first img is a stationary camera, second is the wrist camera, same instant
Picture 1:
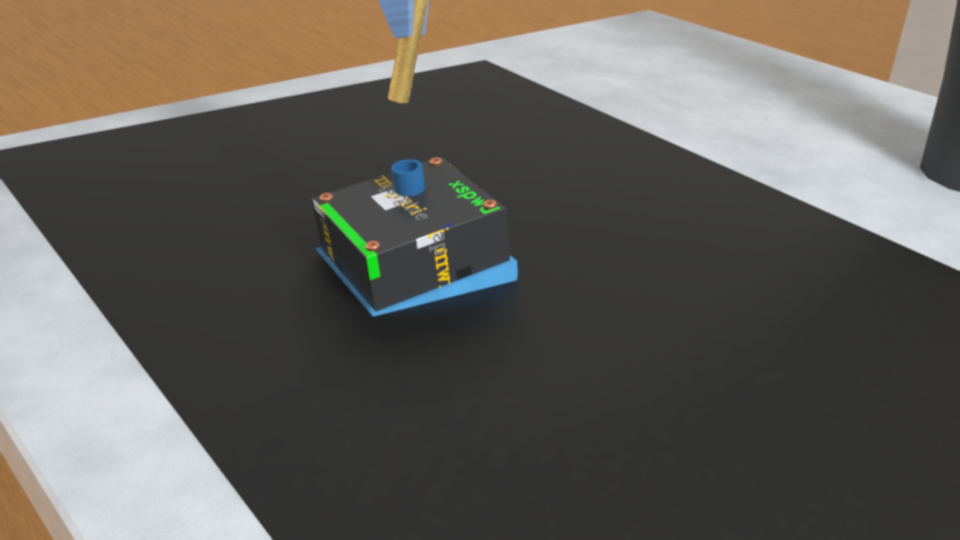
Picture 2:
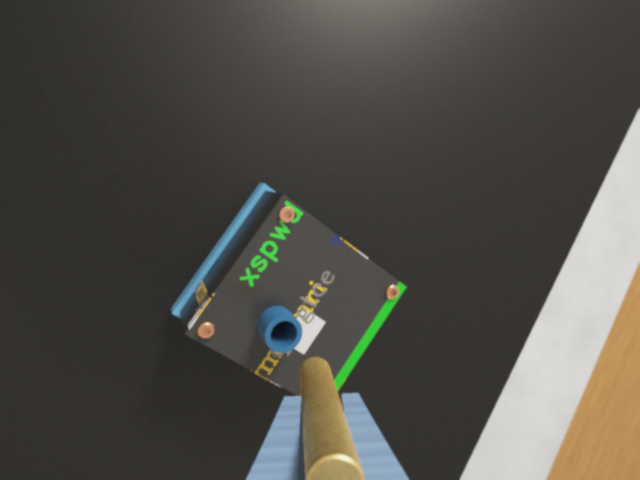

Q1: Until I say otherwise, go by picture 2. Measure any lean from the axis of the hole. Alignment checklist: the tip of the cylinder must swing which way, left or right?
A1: left

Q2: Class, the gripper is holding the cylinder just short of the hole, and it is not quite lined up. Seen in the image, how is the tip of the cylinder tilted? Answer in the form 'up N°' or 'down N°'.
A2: down 11°

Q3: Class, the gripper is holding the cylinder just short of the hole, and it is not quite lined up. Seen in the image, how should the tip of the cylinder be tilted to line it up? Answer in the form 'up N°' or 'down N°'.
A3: up 11°

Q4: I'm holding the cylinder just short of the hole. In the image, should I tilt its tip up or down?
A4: Up
